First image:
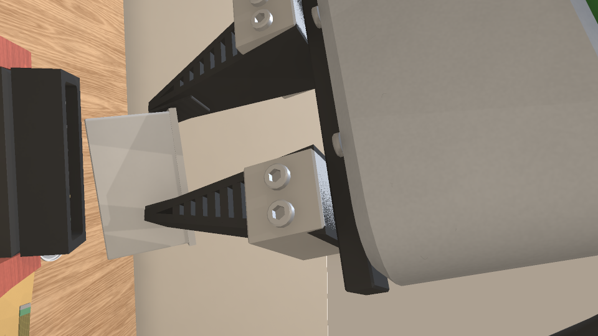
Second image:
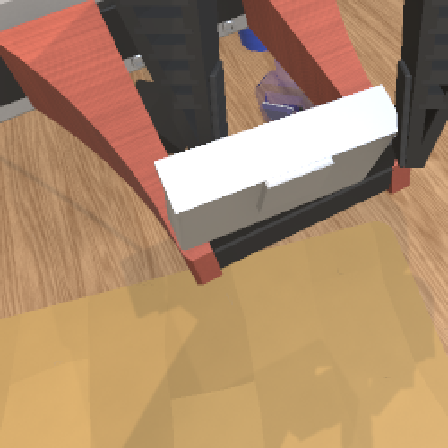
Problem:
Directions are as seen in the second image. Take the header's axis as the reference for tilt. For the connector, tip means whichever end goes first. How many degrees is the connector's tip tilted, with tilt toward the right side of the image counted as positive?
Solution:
-10°
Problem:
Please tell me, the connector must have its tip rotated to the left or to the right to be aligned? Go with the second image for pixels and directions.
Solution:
To the right.
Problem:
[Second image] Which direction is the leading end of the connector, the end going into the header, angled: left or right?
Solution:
left
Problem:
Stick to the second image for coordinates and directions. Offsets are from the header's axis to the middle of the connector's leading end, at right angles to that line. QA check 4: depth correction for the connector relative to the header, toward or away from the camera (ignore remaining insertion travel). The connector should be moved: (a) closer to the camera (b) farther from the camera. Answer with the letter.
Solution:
b
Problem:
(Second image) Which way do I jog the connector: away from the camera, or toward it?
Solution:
away
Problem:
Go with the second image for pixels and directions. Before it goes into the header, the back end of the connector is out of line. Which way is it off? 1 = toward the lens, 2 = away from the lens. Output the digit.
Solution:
1
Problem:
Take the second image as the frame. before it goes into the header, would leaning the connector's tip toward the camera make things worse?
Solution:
no
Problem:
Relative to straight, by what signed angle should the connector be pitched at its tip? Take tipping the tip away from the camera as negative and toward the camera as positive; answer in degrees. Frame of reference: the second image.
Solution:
+8°
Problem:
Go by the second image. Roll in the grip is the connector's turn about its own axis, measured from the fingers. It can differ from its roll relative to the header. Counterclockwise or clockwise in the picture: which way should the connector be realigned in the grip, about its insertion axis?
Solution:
clockwise
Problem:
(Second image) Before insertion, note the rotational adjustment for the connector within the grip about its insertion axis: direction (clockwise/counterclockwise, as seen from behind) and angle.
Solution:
Clockwise, 26°
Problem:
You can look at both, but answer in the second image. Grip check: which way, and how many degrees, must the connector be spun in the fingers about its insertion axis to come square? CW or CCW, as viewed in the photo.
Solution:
CW 26°
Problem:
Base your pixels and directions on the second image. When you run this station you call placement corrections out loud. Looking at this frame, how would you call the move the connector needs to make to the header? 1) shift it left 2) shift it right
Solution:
2
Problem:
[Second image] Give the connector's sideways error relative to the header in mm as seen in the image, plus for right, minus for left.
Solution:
-5 mm
